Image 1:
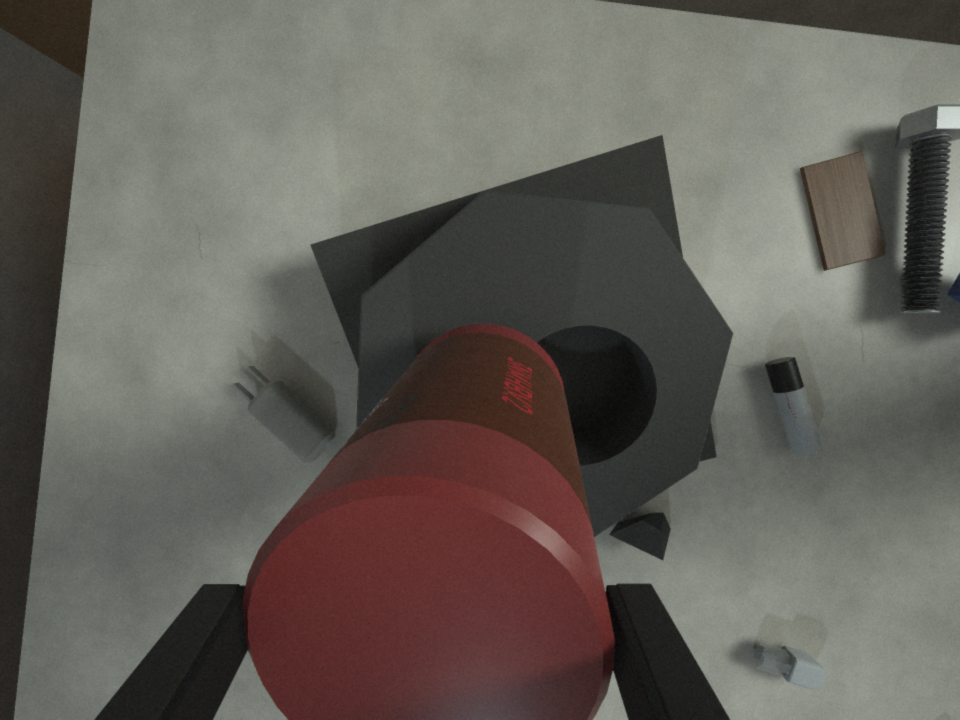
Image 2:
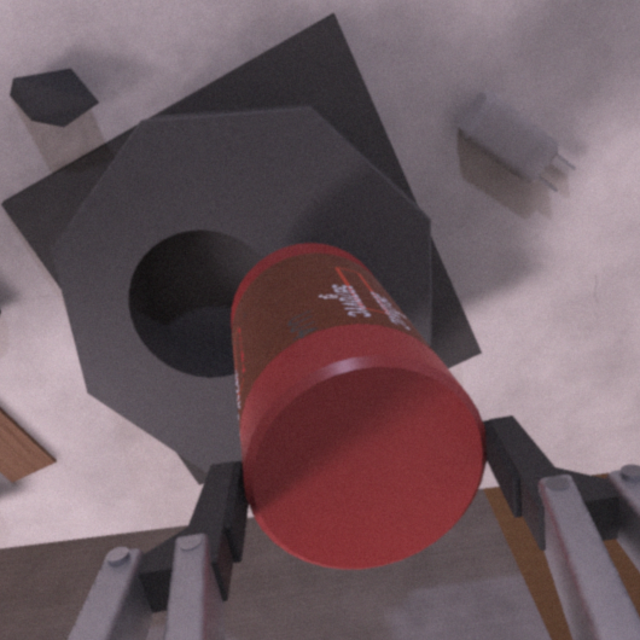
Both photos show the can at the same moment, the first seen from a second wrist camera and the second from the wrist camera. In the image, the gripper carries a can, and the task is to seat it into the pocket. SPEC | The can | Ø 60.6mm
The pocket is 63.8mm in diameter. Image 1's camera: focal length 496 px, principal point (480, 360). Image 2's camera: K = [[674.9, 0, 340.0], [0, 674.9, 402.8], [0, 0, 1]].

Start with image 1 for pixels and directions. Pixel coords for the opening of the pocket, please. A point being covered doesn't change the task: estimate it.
(581, 398)
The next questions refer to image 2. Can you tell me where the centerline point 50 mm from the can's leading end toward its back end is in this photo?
(327, 367)
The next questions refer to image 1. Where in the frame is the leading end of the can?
(484, 400)
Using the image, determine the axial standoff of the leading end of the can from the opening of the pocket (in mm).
18.1 mm
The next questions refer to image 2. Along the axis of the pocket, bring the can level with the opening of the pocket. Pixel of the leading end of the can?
(308, 305)
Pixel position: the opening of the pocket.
(206, 307)
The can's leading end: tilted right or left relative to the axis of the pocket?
left
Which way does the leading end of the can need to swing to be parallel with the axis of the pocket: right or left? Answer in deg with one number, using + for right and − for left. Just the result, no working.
7
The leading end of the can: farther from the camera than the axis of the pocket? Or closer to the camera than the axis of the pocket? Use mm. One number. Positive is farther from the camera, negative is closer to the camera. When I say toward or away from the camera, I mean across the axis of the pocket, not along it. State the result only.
-10.5
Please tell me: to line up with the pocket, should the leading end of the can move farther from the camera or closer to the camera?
farther
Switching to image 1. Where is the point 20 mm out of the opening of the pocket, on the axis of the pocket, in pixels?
(593, 418)
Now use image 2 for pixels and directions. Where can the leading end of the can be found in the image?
(308, 318)
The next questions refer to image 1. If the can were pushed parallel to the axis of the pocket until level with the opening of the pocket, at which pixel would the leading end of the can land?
(483, 383)
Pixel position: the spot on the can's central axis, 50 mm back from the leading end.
(469, 459)
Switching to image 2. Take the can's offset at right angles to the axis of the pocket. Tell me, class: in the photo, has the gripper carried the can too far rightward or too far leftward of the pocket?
It has carried it too far rightward.
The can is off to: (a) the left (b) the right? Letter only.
b
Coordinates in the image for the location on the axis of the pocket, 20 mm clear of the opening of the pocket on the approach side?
(199, 322)
